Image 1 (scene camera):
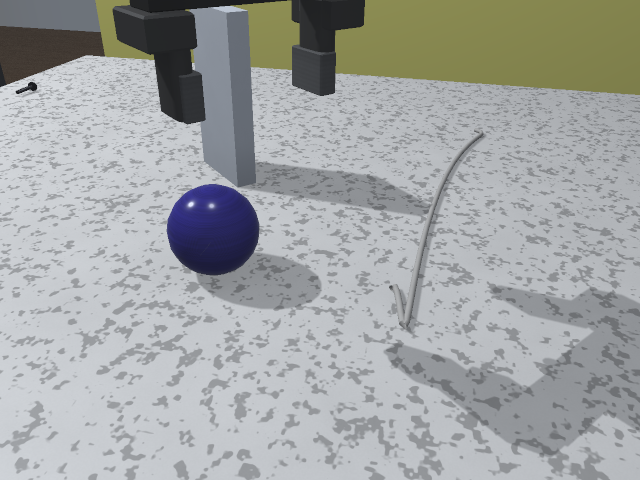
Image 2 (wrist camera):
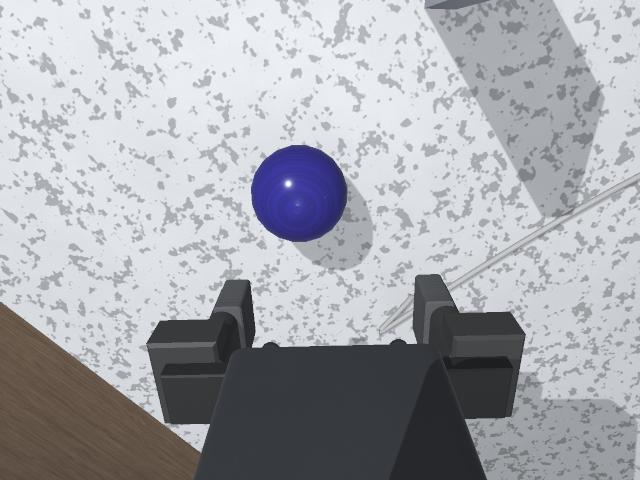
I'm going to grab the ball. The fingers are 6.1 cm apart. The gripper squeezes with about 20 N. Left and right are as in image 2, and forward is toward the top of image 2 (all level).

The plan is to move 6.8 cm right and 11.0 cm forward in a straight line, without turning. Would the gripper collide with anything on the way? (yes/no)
no
